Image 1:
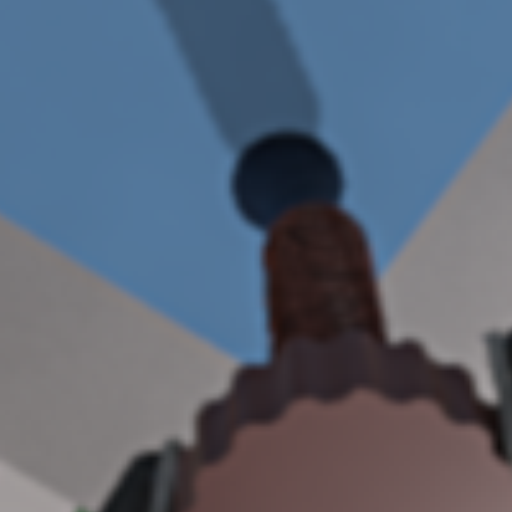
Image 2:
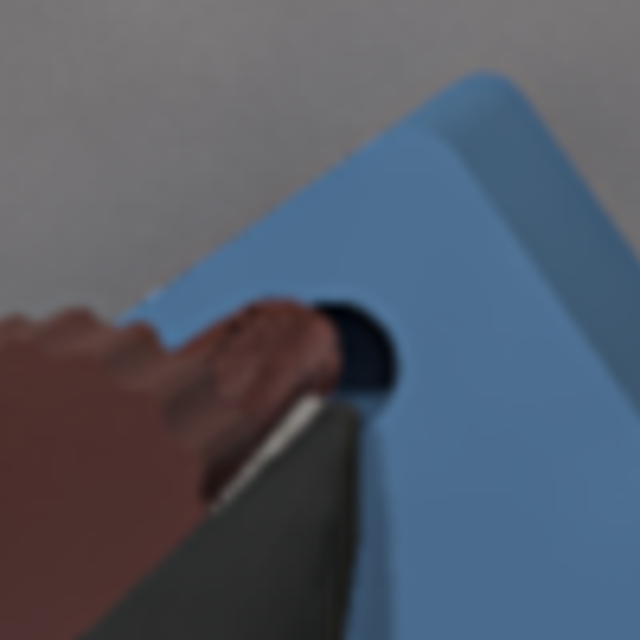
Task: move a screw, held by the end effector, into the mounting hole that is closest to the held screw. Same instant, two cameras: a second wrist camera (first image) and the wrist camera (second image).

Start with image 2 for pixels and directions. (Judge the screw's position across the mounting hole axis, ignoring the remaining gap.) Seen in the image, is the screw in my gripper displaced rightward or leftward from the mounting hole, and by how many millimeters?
Leftward, 1 mm
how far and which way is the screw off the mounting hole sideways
1 mm left
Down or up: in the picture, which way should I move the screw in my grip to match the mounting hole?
down
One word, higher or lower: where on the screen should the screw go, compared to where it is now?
lower
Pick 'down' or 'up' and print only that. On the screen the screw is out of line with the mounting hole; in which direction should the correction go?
down
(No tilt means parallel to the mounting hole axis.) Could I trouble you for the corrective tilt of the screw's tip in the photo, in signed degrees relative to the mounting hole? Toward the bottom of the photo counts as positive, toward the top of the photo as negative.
-2.7°
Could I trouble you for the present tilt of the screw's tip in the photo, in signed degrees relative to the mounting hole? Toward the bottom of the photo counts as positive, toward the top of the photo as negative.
+2.7°
